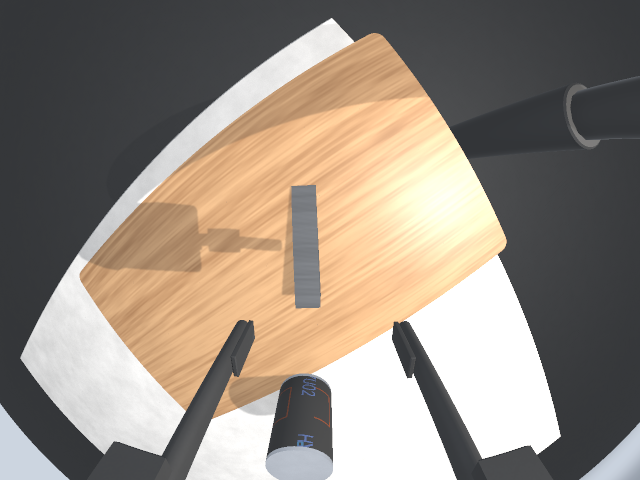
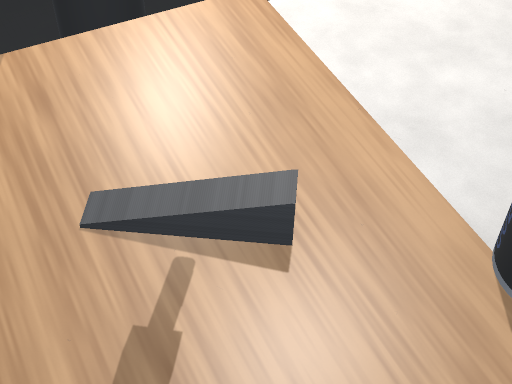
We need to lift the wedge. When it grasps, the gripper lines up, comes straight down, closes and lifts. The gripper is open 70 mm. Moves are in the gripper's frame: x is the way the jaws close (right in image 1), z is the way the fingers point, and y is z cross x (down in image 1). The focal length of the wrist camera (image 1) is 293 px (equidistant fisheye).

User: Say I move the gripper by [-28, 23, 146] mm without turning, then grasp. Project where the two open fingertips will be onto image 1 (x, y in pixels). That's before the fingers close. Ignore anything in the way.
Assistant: [261, 277] and [331, 278]

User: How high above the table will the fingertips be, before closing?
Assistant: 20 mm

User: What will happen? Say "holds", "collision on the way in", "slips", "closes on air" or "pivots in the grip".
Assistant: holds
